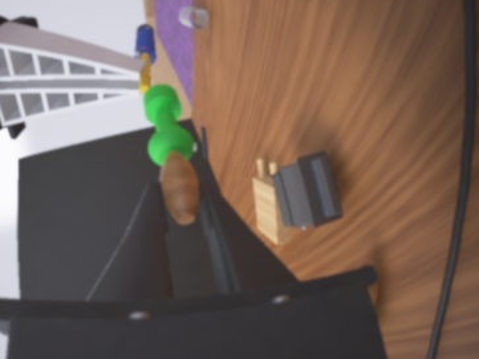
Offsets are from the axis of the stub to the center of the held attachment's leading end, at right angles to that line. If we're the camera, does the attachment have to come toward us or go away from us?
away from us

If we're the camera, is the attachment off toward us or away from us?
toward us

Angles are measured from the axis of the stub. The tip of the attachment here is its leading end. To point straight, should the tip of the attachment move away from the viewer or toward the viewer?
away

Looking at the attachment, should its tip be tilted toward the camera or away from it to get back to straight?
away

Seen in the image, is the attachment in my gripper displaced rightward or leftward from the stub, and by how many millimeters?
Rightward, 7.0 mm

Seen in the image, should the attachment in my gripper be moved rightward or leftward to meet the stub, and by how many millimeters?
Leftward, 7.0 mm

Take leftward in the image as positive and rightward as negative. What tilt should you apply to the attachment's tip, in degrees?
-5°

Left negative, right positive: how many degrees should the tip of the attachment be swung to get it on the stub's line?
5°
